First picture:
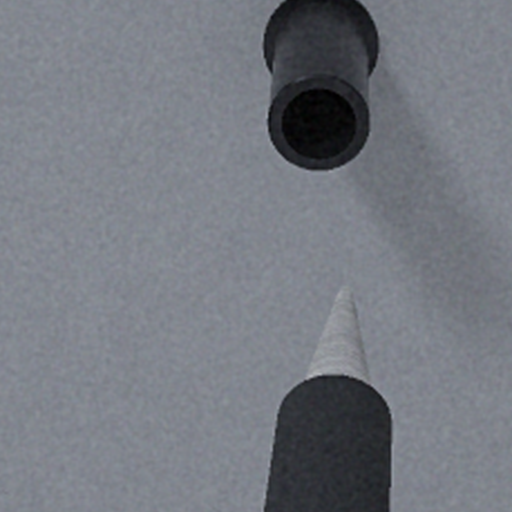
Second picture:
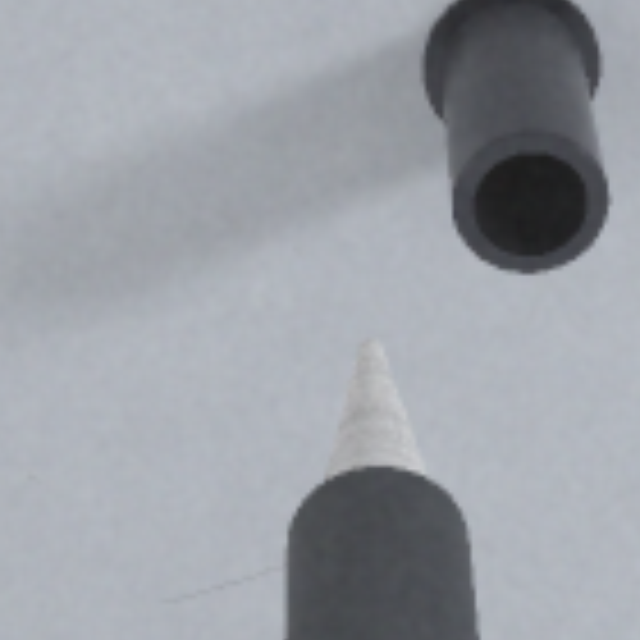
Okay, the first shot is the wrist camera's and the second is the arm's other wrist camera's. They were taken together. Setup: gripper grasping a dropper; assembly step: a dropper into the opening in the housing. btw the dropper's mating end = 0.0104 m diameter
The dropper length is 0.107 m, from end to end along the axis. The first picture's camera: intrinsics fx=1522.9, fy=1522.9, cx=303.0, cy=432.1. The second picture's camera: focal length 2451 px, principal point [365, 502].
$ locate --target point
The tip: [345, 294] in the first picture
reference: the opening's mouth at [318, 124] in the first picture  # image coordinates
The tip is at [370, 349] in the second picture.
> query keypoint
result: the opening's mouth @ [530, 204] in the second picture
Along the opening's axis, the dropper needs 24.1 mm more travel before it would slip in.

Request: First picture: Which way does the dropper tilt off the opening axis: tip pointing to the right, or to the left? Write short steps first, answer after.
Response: Tip at [345, 294]
30 mm back along its center line: [335, 409]
If it were straight, that would be at [346, 410]
The difference has a component of 10.8 px to the left
At about 8.16 px/mm, that's 10.8 / 8.16 = 1.3 mm
Its tail end leans asin(1.3 / 30) = 2° that way, so its tip points to the right
Final answer: Right
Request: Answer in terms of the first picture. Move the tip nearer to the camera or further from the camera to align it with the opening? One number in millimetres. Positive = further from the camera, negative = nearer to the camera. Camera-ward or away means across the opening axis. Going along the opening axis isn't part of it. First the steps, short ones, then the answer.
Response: The first picture: tip at [345, 294], opening at [318, 124]
The second picture: tip at [370, 349], opening at [530, 204]
Let g be the gap along the axis, d the offset away from the first picture's camera, and s the offset to the right in the first picture
s ≈ 4.0 mm
In the first picture it looks 23.0 mm out along the axis: 0.38 g + 0.93 d - 0.02 s = 23.0
In the second picture it looks 10.5 mm out along the axis: 0.44 g - 0.23 d + 0.87 s = 10.5
Solving: g = 23.8 mm, d = 15.1 mm
Final answer: -15.1
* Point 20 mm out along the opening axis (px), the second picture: [544, 303]
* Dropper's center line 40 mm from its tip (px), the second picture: [379, 592]
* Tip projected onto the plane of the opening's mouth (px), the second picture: [369, 228]
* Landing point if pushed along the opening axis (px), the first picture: [344, 218]
